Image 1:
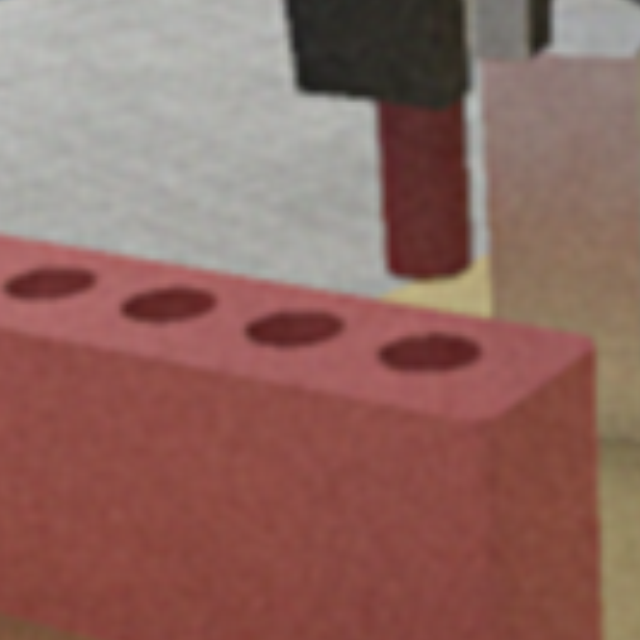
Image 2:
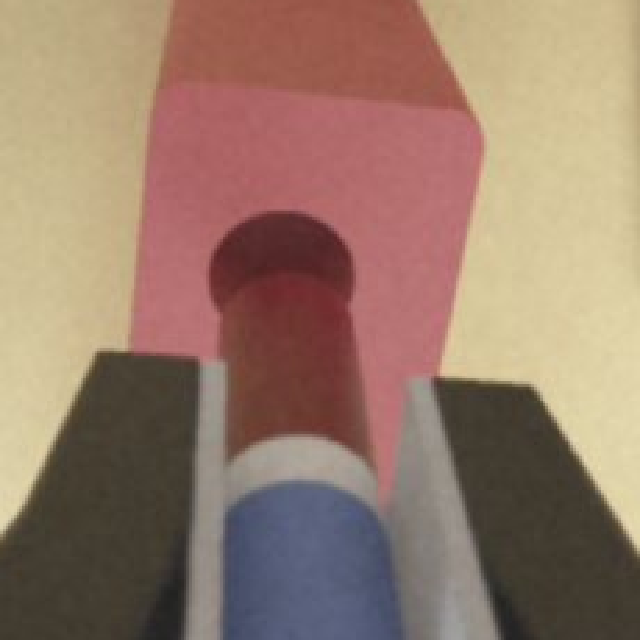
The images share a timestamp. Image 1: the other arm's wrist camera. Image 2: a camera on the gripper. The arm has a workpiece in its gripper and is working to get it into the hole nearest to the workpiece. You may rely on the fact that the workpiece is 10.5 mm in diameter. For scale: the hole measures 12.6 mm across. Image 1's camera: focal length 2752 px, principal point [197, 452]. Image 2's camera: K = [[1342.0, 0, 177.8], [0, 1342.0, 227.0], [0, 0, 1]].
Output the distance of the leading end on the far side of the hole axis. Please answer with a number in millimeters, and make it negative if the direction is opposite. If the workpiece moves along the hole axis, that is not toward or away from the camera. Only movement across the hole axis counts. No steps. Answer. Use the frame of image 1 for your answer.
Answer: -0.3
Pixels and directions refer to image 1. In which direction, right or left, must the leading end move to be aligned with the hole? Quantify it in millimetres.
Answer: left, 0.5 mm
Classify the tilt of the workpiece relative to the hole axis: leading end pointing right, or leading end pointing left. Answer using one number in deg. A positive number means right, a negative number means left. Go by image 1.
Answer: 0
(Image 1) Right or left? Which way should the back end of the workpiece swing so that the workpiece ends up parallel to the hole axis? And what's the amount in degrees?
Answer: 0 degrees
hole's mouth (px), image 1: [429, 353]
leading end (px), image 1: [429, 268]
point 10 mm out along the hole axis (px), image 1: [425, 273]
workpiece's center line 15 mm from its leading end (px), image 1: [422, 144]
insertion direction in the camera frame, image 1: [0.09, 0.91, 0.41]
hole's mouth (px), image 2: [281, 279]
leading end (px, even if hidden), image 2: [285, 331]
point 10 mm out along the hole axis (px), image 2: [285, 334]
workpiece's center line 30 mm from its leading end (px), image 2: [301, 580]
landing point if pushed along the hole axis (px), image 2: [282, 272]
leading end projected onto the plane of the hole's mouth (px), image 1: [434, 353]
